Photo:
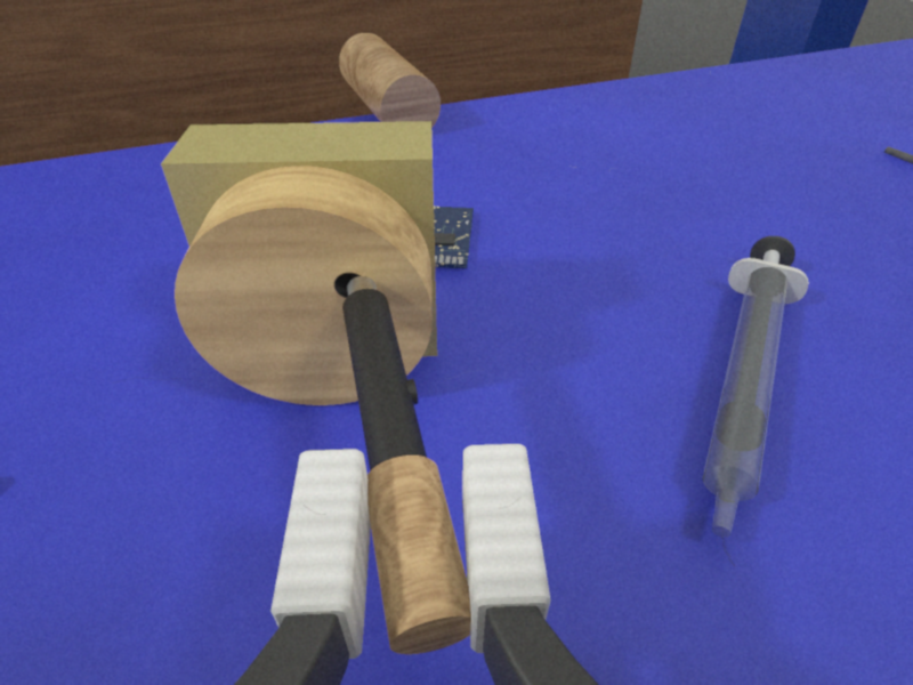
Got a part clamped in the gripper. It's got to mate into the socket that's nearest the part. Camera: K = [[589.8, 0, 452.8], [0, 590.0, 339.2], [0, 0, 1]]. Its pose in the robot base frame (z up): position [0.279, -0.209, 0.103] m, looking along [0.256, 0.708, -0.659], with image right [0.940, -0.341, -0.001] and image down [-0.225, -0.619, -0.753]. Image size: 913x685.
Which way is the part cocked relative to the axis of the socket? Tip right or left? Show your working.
Tip at [361, 286]
50 mm back along its center line: [410, 518]
If it were straight, that would be at [331, 513]
The difference has a component of 79.6 px right
At about 7.5 px/mm, that's 79.6 / 7.5 = 10.6 mm
Its back end leans asin(10.6 / 50) = 12° that way, so its tip points left
Answer: left
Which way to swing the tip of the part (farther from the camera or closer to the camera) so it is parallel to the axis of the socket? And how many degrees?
2 deg farther
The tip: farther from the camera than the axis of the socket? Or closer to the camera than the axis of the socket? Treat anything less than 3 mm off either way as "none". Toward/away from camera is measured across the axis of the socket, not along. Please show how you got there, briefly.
Tip at [361, 286], socket at [350, 285]
Gap along the axis ≈ 0.7 mm
Pushed straight in, it lands at [361, 284]
Its miss has a component of 3.0 px closer to the camera
Scale that way ≈ 4.13 px/mm
Offset = 3.0 / 4.13 = 0.7 mm
Answer: none
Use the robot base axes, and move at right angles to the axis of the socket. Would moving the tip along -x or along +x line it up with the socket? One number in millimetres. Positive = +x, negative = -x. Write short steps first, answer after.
Move right ≈ -2.1 mm, along [0.93, -0.30, -0.22]
Move farther from the camera ≈ 0.7 mm, along [-0.21, 0.07, -0.98]
x: -2.1 × 0.93 + 0.7 × -0.21 = -2.1 mm
Answer: -2.1
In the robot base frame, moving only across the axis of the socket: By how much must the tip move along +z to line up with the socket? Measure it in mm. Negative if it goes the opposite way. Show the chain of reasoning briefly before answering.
Move right ≈ -2.1 mm, along [0.93, -0.30, -0.22]
Move farther from the camera ≈ 0.7 mm, along [-0.21, 0.07, -0.98]
z: -2.1 × -0.22 + 0.7 × -0.98 = -0.2 mm
Answer: -0.2
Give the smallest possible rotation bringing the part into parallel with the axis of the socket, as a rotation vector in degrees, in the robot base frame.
[-4, 1, -12]
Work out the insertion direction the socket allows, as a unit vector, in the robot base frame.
[0.30, 0.95, 0.00]
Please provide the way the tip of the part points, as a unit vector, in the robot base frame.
[0.11, 0.99, 0.08]
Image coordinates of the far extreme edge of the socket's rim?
[349, 298]
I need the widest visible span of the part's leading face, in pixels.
29
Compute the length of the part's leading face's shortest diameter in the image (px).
22
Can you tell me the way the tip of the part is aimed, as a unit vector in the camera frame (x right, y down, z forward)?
[-0.24, -0.70, 0.68]
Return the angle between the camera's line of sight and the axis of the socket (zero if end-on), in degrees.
37
